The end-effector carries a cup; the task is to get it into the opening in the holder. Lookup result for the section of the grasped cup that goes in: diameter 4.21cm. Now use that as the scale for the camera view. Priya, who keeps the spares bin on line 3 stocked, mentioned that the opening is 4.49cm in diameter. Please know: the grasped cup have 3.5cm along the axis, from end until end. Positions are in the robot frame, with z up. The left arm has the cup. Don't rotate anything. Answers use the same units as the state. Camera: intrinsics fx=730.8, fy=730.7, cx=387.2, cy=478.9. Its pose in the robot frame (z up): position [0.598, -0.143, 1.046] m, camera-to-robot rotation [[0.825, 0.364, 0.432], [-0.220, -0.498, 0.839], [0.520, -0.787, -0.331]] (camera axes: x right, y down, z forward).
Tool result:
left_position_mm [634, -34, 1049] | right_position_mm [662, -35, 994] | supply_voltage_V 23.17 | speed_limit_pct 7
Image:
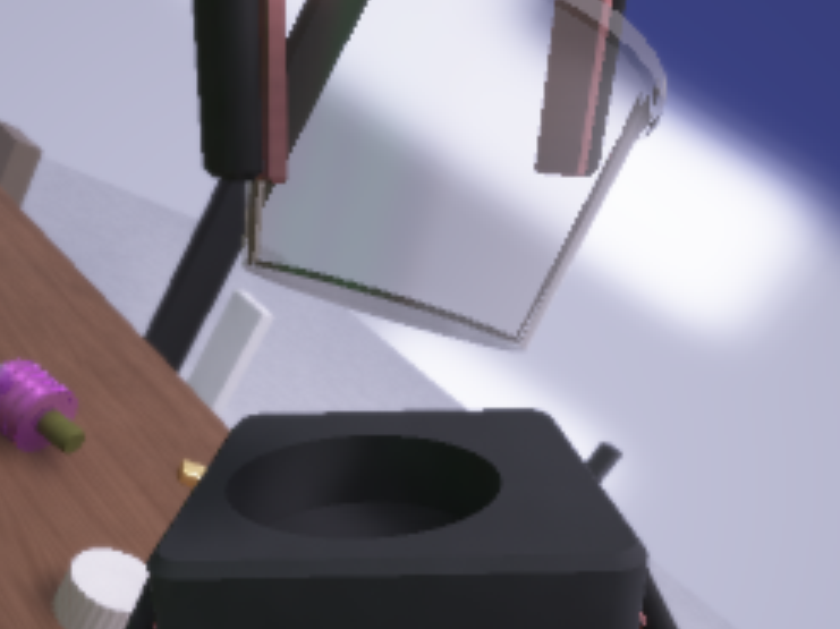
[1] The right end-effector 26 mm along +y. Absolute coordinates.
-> [662, -9, 994]

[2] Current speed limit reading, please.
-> 7%
